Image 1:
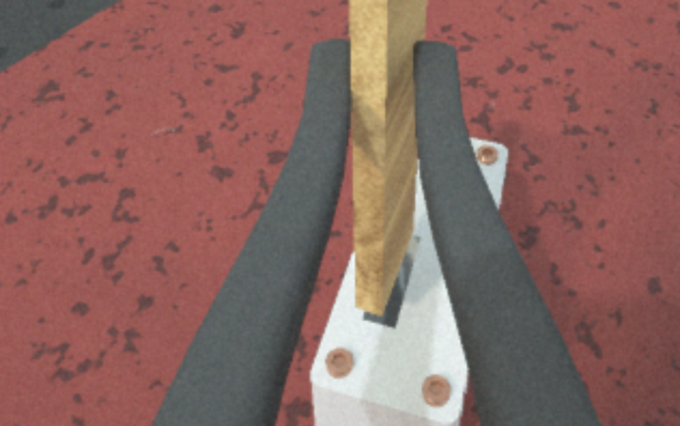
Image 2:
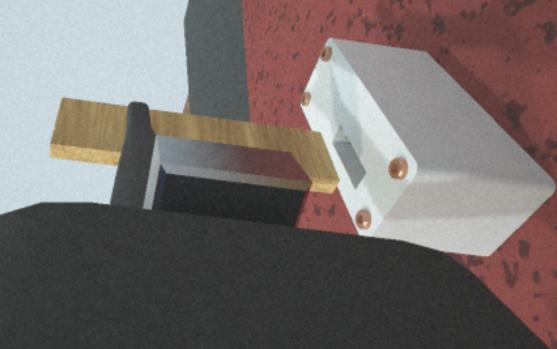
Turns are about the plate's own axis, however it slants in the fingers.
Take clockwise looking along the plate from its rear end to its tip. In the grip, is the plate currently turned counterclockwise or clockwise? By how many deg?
19° clockwise

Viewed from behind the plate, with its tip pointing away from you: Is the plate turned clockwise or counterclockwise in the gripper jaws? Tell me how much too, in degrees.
19° clockwise
